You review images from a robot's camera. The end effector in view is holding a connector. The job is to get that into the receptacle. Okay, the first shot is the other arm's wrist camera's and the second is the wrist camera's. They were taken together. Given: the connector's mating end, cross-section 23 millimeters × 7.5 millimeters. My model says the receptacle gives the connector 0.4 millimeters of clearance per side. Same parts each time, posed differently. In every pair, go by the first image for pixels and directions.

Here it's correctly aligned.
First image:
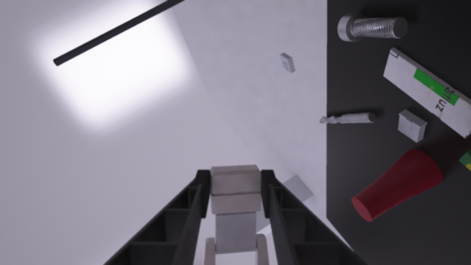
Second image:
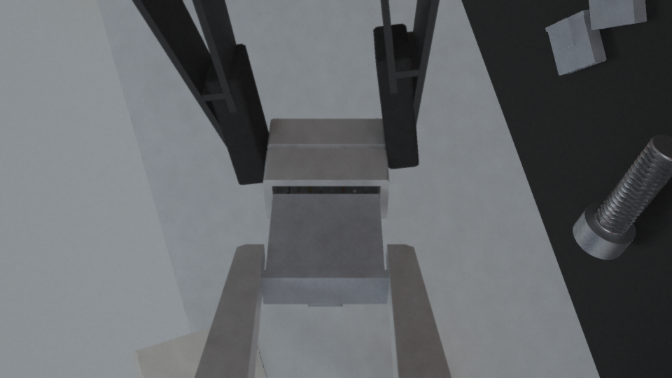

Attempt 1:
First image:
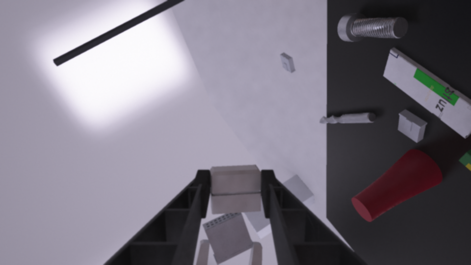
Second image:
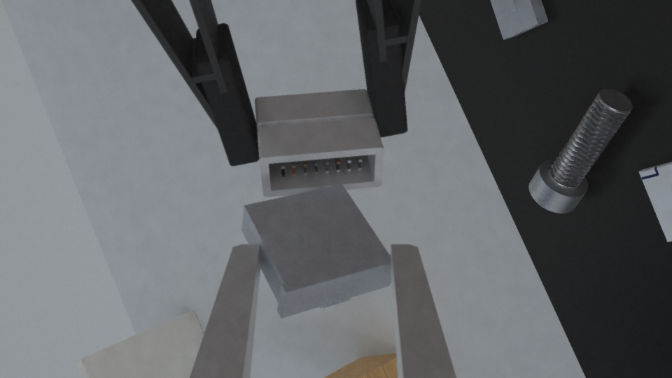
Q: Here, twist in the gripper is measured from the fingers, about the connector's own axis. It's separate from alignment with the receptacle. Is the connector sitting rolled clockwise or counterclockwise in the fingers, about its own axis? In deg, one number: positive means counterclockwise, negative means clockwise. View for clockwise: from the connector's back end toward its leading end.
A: -10
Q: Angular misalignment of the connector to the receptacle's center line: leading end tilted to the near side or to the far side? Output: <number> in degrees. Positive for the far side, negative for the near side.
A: -6
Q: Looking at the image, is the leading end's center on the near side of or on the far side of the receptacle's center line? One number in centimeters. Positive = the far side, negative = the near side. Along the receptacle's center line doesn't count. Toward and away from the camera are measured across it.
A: +0.14
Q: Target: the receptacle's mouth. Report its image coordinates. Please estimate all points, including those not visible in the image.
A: (235, 208)

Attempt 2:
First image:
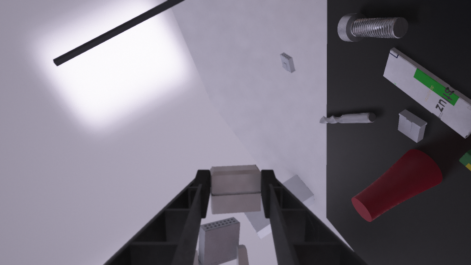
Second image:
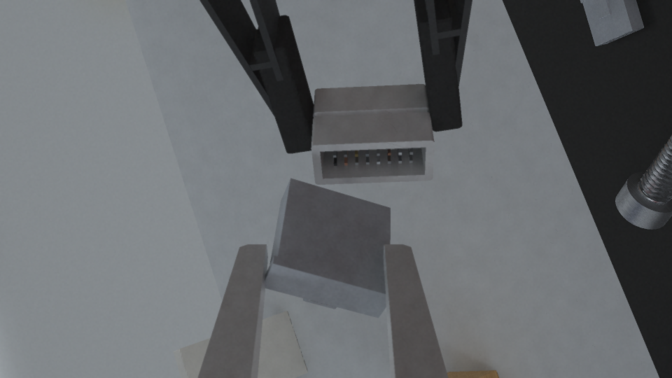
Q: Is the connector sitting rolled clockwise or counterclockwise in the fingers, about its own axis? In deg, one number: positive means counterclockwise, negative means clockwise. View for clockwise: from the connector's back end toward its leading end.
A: -20
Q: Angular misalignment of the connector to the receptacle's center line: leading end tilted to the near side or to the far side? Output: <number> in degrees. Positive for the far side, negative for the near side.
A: -1
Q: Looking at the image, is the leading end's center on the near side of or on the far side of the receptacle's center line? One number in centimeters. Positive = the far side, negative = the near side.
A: +0.14
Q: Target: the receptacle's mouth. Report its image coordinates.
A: (235, 208)

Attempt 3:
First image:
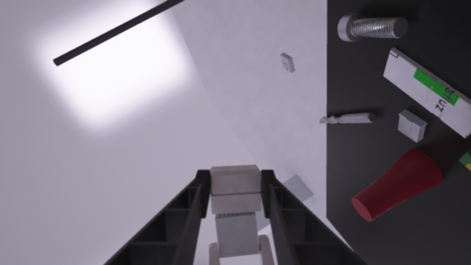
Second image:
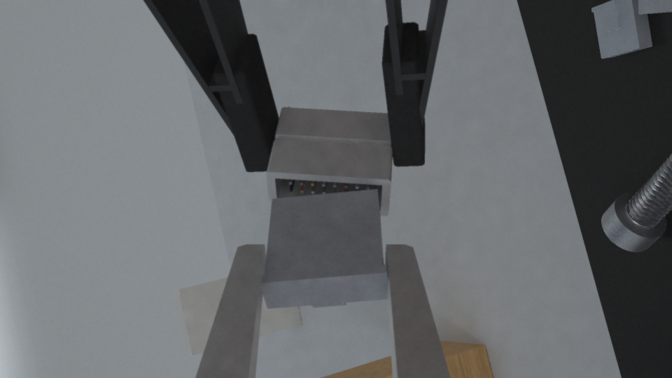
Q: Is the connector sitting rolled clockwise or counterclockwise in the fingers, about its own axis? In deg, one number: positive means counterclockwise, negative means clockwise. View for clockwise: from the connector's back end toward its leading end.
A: +7
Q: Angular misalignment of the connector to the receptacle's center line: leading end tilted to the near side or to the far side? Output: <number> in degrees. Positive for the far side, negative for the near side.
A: +3
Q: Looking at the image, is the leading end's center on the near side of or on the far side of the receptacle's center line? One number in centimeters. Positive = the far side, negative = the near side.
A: -0.01
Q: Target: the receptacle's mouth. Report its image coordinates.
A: (235, 208)
